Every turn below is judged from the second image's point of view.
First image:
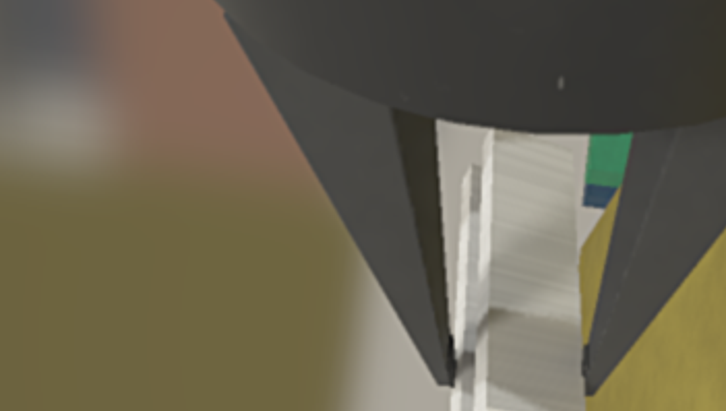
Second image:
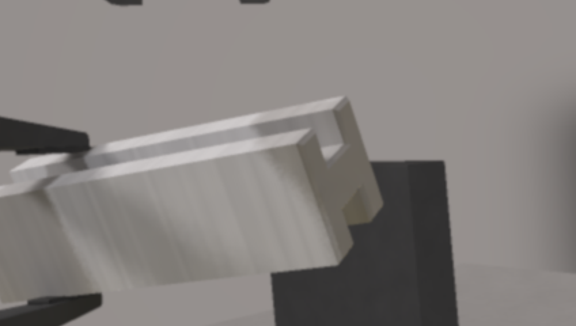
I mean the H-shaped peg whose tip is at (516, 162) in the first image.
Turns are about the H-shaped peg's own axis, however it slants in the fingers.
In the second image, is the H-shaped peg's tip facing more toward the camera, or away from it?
Toward
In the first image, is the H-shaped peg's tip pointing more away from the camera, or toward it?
Away
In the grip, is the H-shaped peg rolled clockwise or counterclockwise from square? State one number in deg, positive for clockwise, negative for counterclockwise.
-21.9
